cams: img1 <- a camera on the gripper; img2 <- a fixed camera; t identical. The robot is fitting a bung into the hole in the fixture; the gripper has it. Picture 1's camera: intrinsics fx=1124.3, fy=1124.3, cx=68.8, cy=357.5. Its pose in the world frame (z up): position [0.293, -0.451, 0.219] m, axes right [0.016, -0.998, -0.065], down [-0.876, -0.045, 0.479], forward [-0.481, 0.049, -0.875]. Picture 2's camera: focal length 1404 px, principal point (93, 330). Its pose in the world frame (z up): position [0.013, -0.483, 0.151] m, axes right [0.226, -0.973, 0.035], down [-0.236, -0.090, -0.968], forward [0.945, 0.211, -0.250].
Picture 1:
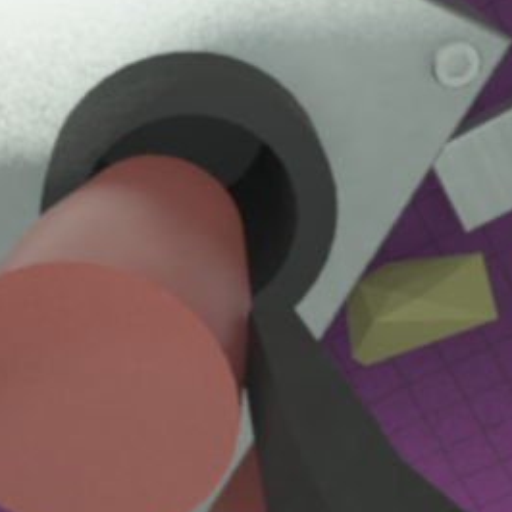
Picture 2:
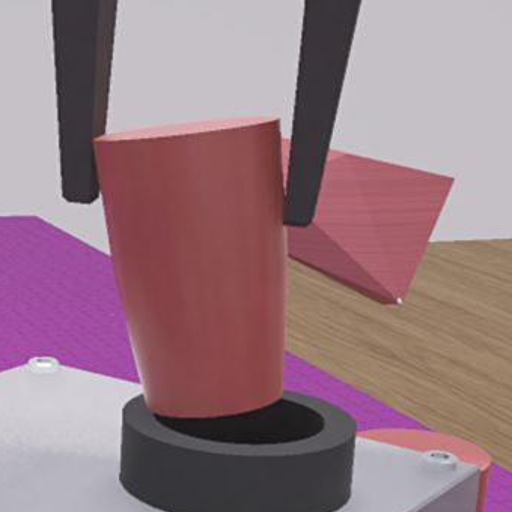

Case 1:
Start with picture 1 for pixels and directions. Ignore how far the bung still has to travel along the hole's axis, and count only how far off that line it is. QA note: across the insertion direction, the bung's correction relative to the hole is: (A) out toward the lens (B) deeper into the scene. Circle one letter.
A
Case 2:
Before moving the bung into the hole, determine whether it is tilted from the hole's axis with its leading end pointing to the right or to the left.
right
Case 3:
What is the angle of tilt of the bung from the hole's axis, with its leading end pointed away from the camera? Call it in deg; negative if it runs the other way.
2.1
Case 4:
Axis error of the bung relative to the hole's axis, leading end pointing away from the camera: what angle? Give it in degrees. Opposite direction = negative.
2.1
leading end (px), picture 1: (155, 239)
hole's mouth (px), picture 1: (187, 221)
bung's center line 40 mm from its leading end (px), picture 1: (91, 383)
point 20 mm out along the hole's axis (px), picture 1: (191, 285)
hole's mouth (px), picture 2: (238, 416)
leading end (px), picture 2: (214, 398)
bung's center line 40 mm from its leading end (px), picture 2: (189, 159)
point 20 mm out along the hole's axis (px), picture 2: (246, 300)
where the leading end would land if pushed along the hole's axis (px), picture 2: (213, 416)
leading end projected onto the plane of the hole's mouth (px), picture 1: (155, 230)
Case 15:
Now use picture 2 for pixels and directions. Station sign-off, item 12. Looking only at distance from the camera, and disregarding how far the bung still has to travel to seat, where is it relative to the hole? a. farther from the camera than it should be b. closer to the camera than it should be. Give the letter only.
b
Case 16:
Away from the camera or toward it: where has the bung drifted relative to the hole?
Toward it
